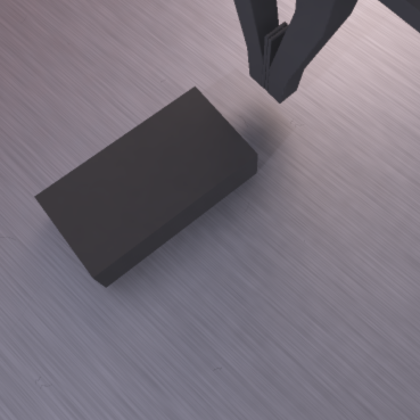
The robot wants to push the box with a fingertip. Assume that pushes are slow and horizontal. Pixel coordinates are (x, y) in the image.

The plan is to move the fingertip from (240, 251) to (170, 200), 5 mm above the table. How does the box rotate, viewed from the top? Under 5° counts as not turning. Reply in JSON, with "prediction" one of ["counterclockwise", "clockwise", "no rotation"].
{"prediction": "no rotation"}
